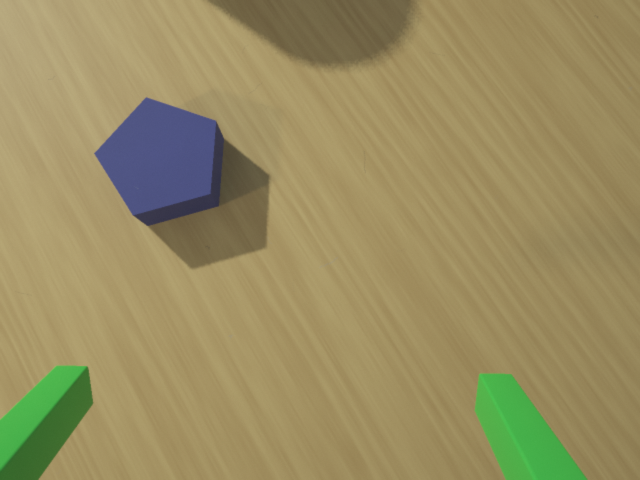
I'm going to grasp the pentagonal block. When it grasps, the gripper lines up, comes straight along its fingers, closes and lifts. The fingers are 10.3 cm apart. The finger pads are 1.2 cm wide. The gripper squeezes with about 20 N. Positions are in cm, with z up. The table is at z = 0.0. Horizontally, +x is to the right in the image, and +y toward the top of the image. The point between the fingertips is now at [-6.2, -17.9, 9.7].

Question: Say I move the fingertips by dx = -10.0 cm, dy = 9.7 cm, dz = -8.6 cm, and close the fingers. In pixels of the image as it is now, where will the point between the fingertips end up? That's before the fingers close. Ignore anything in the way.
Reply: [87, 163]

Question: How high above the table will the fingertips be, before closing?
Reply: 1.2 cm

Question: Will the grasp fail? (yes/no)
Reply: yes
